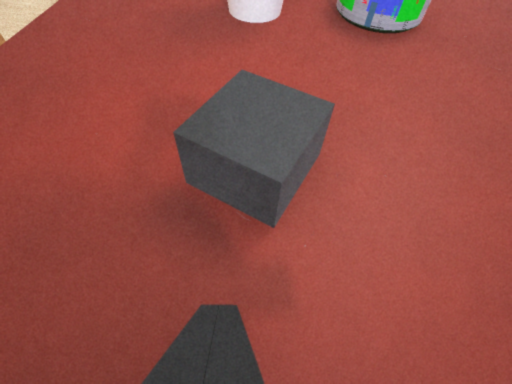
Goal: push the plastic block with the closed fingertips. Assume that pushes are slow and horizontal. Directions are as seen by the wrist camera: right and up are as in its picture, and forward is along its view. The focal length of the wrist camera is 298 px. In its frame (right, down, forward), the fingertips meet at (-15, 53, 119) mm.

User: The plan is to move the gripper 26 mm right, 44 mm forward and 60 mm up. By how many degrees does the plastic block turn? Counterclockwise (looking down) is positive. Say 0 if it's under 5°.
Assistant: 28

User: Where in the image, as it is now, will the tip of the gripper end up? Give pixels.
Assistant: (277, 179)

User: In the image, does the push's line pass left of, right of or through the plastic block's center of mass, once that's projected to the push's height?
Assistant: Right of it
